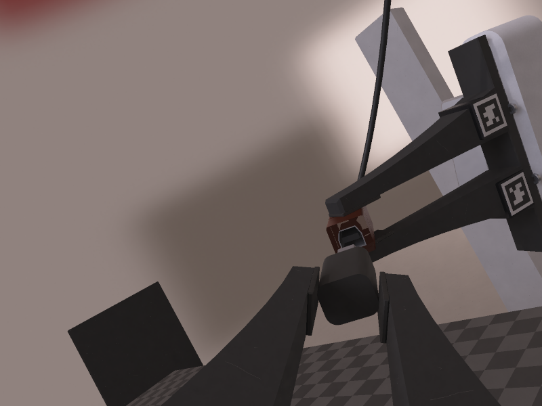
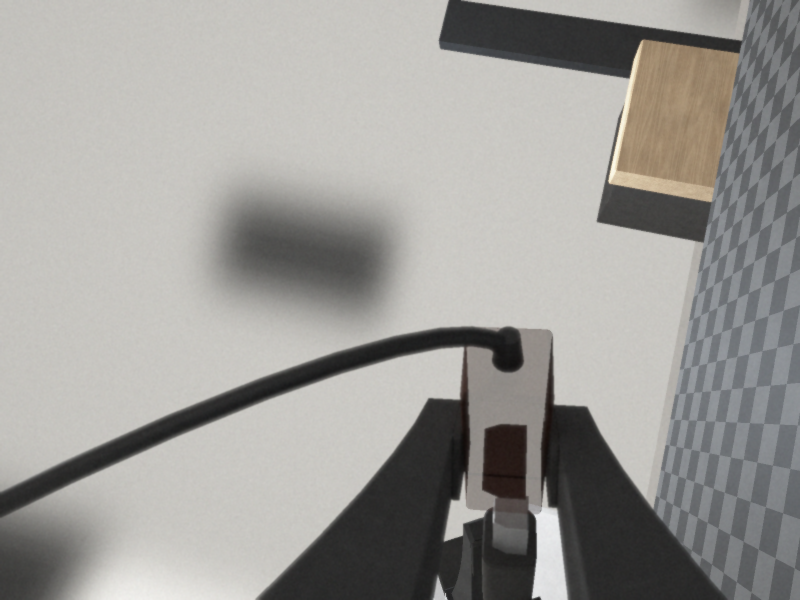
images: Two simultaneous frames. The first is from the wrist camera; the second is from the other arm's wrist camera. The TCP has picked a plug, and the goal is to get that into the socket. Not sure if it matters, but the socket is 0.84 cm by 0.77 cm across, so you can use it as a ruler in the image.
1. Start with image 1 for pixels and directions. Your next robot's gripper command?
Move the plug 1.7 mm towards the camera. Then push it straight in.
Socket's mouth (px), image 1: (350, 238)
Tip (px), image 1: (349, 256)
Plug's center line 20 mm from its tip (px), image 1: (348, 277)
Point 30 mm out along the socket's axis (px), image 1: (349, 265)
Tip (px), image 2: (510, 511)
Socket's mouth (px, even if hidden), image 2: (504, 476)
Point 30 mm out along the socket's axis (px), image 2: (502, 542)
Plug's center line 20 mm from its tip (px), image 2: (508, 551)
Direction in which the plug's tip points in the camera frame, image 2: [-0.09, -0.69, -0.72]
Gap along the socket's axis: 15.9 mm
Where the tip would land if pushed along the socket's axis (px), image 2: (512, 473)
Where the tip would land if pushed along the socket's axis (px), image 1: (350, 243)
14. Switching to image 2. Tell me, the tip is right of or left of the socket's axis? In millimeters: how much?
1.6 mm right
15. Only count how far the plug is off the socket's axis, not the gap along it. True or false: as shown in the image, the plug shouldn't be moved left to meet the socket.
False
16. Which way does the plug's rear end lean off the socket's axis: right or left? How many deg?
0°
